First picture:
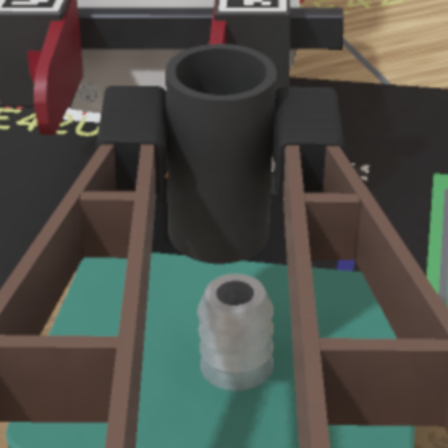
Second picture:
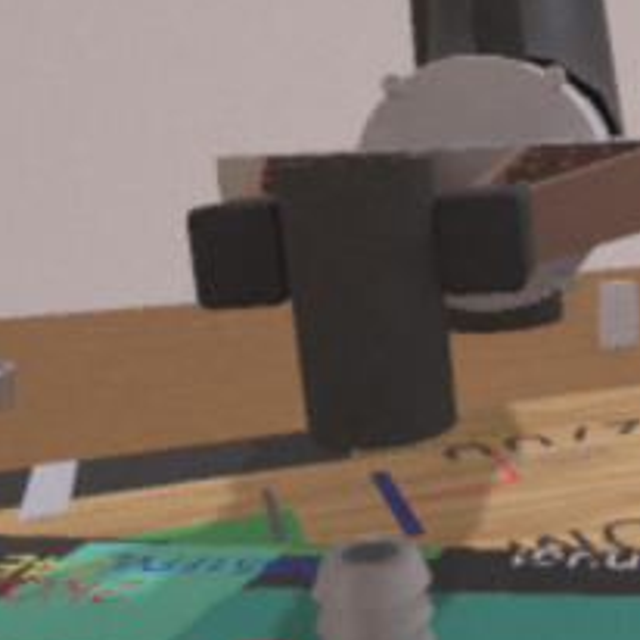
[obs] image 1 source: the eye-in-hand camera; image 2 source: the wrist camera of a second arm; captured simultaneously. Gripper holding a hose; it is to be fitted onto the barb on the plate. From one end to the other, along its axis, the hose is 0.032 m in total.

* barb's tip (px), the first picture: (235, 293)
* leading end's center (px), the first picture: (218, 232)
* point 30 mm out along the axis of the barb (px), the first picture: (231, 151)
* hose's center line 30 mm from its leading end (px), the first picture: (220, 79)
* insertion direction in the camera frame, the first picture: [0.03, 0.83, 0.56]
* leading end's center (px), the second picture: (384, 430)
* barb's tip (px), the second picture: (370, 552)
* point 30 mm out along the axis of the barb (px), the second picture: (350, 304)
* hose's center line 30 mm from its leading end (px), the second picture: (356, 174)
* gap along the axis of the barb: 14.6 mm
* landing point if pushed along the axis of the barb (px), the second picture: (393, 546)
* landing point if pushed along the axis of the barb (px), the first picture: (221, 298)
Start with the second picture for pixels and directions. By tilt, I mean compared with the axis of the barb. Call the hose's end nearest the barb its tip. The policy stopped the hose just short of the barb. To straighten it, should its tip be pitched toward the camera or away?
Its tip should be pitched away from the camera.
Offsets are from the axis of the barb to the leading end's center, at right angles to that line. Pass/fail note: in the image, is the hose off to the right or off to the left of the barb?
Off to the right
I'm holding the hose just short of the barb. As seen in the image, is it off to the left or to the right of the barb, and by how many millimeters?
To the right, 2.7 mm
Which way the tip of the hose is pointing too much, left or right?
It points too much to the right.
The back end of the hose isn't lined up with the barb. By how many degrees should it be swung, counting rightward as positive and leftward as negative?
+2°
